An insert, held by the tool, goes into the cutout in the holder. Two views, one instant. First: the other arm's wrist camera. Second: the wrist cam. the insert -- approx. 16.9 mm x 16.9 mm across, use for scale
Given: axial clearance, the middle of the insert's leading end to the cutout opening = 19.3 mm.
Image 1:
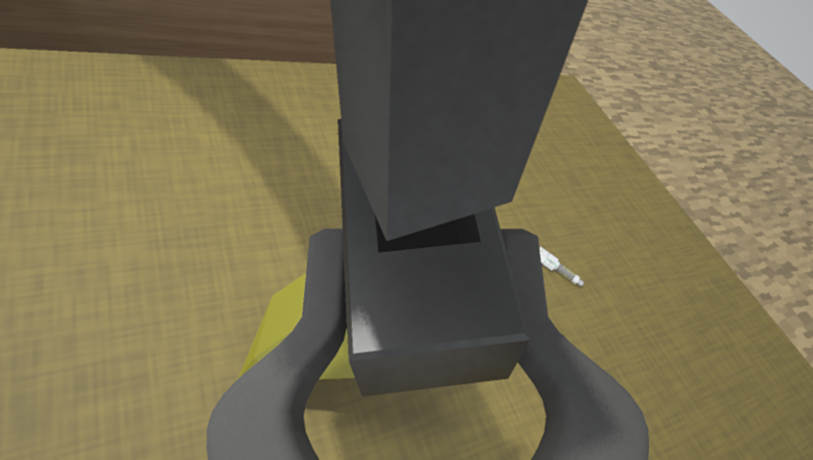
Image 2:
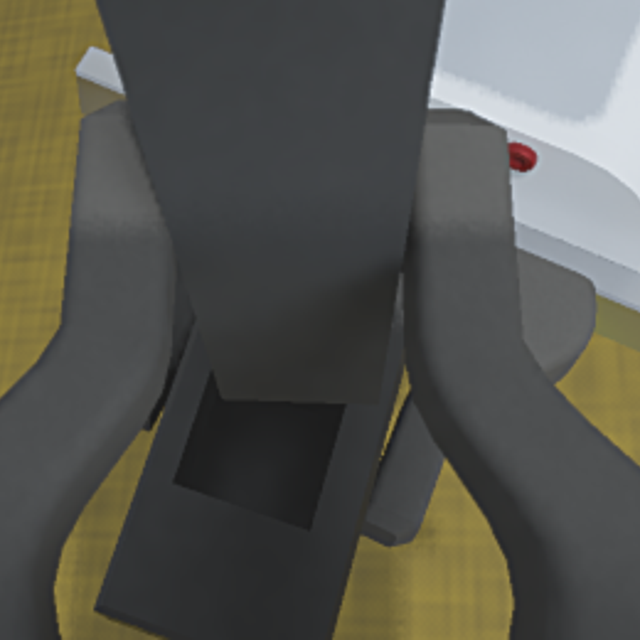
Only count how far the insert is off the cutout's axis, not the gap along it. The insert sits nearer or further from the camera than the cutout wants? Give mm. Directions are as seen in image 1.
Nearer, 9.2 mm.
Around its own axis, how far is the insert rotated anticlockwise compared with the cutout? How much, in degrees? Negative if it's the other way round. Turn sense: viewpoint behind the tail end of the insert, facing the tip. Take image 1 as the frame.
15
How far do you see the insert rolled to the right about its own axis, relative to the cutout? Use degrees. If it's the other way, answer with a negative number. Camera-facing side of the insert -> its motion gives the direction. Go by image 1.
15
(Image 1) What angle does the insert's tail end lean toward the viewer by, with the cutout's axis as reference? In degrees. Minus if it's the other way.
-1
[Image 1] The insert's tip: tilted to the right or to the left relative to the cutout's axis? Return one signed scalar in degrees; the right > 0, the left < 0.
-4
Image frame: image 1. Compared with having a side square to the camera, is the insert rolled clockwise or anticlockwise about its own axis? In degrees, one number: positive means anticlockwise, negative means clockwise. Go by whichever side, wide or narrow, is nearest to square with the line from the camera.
28
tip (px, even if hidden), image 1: (424, 175)
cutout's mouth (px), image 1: (423, 205)
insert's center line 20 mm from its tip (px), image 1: (439, 43)
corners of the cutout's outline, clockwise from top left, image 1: (370, 173), (462, 164), (481, 241), (378, 252)
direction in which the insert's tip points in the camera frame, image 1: [-0.05, 0.56, 0.83]
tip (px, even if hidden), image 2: (302, 327)
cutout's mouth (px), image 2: (263, 435)
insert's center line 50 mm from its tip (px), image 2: (291, 142)
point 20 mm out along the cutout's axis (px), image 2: (266, 401)
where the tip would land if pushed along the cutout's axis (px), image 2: (294, 368)
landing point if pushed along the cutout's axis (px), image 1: (422, 250)
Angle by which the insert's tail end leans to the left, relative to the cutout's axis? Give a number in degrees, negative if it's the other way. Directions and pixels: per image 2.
4
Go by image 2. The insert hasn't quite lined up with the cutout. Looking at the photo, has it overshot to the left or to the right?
It has overshot to the right.
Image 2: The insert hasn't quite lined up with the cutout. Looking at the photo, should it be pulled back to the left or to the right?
It should be pulled back to the left.
